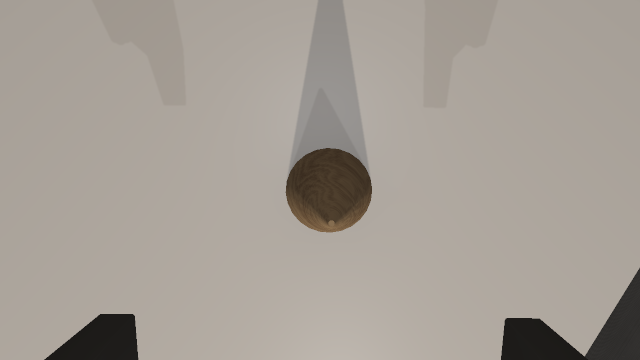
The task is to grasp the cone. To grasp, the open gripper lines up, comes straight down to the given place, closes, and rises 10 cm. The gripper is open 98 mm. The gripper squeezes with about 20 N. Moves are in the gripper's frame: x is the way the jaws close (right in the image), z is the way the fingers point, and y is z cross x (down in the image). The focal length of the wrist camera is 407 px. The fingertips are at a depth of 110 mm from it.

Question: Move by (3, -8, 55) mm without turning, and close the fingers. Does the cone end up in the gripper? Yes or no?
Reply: No
